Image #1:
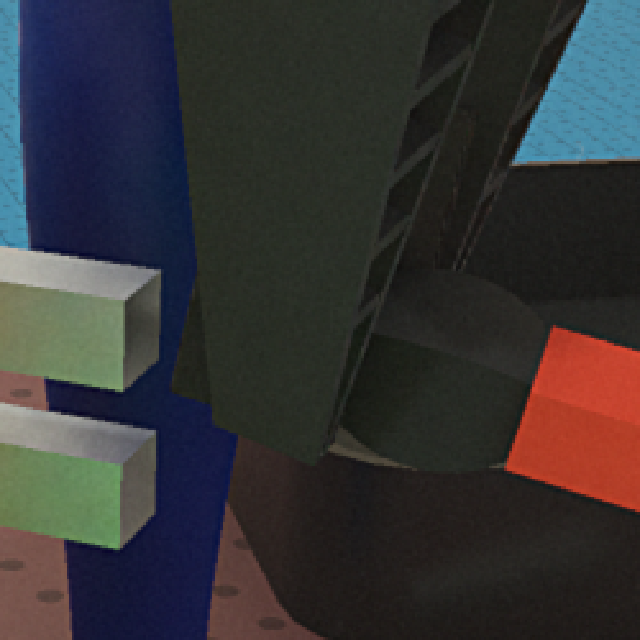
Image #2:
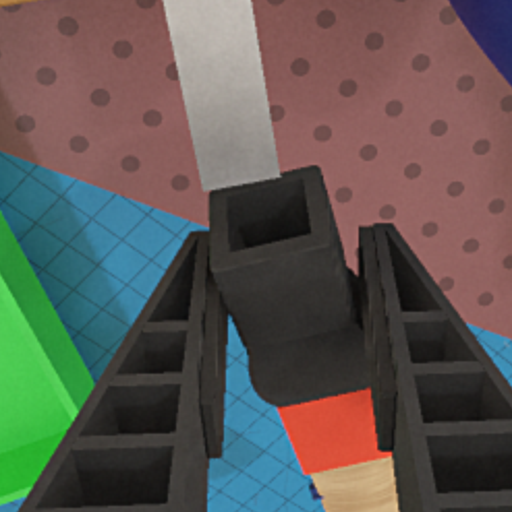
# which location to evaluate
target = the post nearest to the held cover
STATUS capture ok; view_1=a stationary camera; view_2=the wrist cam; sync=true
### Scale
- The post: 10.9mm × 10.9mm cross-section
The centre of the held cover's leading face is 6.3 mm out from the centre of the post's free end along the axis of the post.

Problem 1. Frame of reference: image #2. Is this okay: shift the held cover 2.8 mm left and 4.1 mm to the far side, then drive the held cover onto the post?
No. Tilt the held cover's rear end 7° left and 12° to the near side, pivoting on its leading end. Twist it 5° clockwise, as seen from its rear end. Then make that move, and slide it straight on.
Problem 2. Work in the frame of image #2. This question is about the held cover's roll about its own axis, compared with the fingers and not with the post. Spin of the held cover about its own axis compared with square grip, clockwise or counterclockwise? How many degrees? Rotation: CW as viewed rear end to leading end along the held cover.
Clockwise, 4°
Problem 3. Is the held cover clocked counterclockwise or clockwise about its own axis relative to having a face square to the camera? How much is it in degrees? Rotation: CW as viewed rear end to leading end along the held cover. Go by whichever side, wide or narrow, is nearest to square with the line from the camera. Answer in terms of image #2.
Counterclockwise, 9°
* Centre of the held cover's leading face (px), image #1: (203, 296)
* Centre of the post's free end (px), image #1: (142, 330)
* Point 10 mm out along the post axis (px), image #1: (223, 343)
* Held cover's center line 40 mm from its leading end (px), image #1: (544, 401)
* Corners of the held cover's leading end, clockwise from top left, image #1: (239, 198), (207, 330), (167, 396), (199, 259)
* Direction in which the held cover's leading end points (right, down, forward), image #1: [-0.93, -0.32, 0.18]
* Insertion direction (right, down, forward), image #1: [-0.90, -0.20, 0.38]
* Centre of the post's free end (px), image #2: (238, 166)
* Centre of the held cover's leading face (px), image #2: (267, 214)
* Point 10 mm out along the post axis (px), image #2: (249, 225)
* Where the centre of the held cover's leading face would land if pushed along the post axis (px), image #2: (260, 176)
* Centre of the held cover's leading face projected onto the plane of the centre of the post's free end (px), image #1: (152, 288)
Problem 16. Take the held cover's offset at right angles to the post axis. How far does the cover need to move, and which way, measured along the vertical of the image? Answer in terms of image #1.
4.9 mm toward the bottom
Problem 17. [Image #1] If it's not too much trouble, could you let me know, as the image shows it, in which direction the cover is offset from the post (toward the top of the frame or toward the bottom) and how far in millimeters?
Toward the top of the frame, 4.9 mm
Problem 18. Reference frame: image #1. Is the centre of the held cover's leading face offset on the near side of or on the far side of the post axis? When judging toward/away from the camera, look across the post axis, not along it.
Far side
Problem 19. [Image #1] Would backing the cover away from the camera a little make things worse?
Yes
